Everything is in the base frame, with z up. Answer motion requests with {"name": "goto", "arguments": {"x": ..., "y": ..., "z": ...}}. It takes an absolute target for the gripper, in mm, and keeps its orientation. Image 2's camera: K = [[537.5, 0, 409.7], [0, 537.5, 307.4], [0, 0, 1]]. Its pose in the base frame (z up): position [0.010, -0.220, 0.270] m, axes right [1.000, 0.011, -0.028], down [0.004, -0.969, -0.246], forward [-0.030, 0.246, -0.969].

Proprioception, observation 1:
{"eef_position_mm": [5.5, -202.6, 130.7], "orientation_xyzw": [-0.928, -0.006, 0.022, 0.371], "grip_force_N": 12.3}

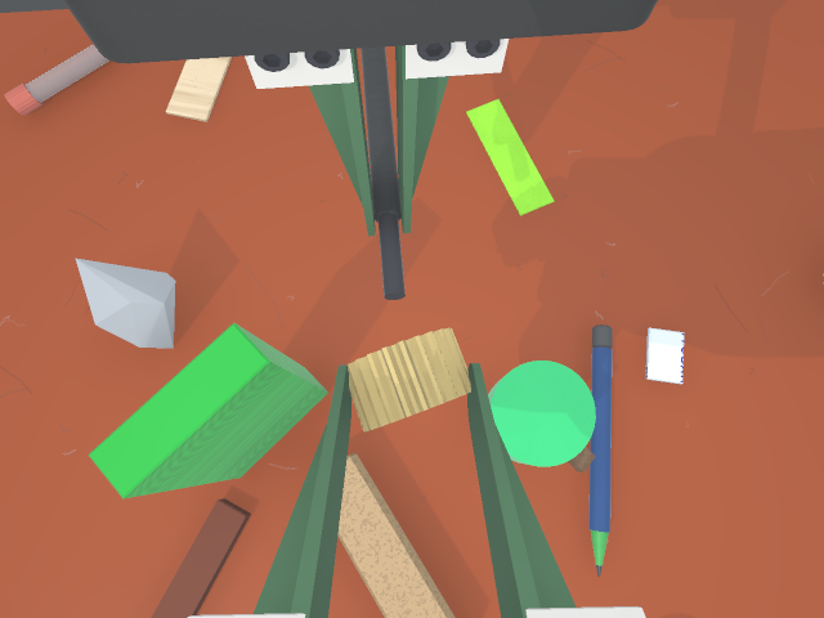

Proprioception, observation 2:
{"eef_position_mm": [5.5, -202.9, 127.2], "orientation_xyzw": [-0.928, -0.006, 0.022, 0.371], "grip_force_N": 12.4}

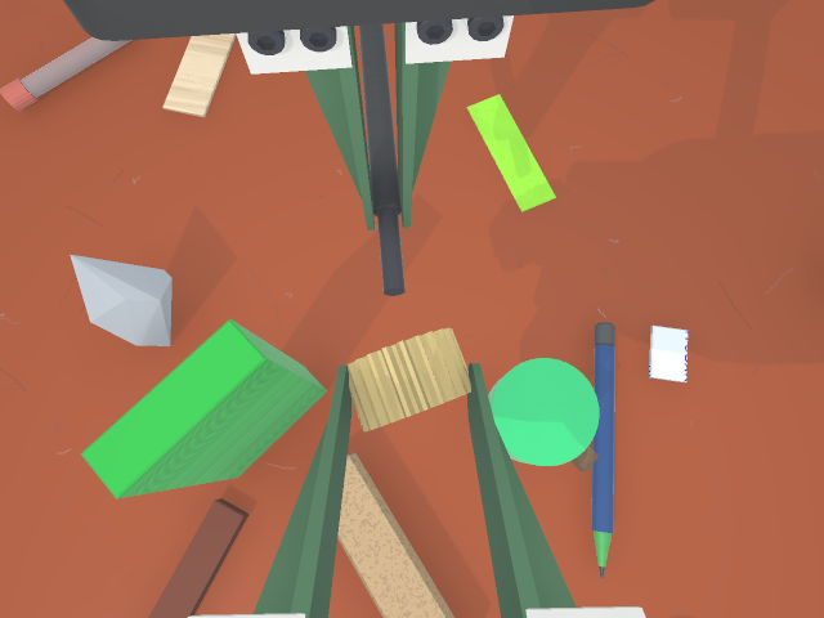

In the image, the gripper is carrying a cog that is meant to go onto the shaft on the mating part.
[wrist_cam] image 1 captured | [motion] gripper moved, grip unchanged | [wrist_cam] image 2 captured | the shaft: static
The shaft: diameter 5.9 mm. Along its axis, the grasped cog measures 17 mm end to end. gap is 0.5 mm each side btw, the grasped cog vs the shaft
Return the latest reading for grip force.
12.4 N
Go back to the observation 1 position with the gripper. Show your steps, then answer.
Now at [5.5, -202.9, 127.2]
Move by [0.0, 0.3, 3.5]
x: 5.5 + 0.0 = 5.5
y: -202.9 + 0.3 = -202.6
z: 127.2 + 3.5 = 130.7
So: {"name": "goto", "arguments": {"x": 5.5, "y": -202.6, "z": 130.7}}
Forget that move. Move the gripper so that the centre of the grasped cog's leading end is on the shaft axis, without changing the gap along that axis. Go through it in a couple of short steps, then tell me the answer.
Now at [5.5, -202.9, 127.2]
Move by [0.6, 0.4, 3.6]
x: 5.5 + 0.6 = 6.1
y: -202.9 + 0.4 = -202.5
z: 127.2 + 3.6 = 130.8
So: {"name": "goto", "arguments": {"x": 6.1, "y": -202.5, "z": 130.8}}
